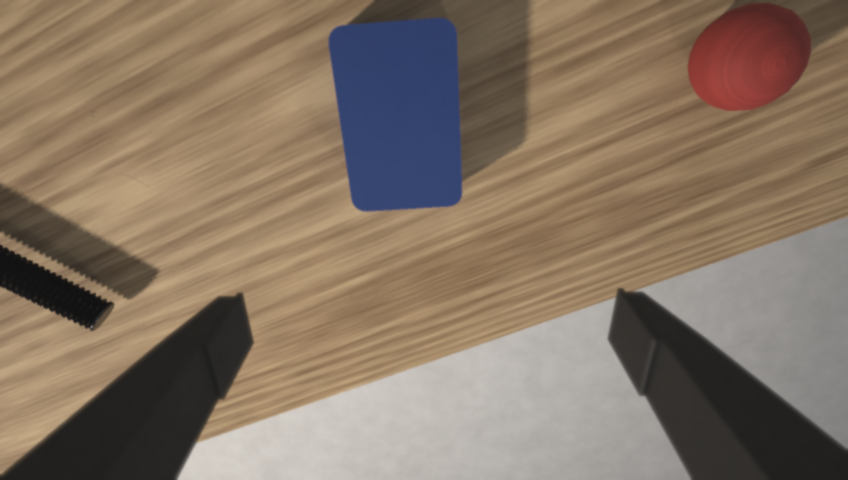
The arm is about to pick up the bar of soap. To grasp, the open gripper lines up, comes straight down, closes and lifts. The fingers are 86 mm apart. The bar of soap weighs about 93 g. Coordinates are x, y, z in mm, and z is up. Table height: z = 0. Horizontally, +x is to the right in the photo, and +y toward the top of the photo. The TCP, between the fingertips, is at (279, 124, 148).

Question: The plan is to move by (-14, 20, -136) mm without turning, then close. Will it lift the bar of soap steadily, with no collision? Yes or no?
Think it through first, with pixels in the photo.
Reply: Open fingertips: (311, 118) and (488, 115)
Their height above the table: 12 mm
Way in: clear.
The fingers overlap it by 13 mm from their tips.
Width at the pads: 55 mm
Once gripped, the pads press on it head-on.
Weight: about 93 g
Center of mass: (401, 118), 1 mm horizontally from the middle of where it's gripped
The pads can hold that.
Answer: Yes

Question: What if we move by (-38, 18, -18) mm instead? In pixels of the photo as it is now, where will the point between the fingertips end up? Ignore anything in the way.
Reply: (280, 215)

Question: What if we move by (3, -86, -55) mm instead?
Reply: (435, 406)
